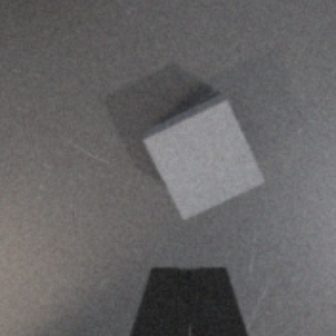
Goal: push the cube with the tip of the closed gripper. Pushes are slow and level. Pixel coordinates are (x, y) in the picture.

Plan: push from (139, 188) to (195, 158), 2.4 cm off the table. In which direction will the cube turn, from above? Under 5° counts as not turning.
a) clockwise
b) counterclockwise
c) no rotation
c
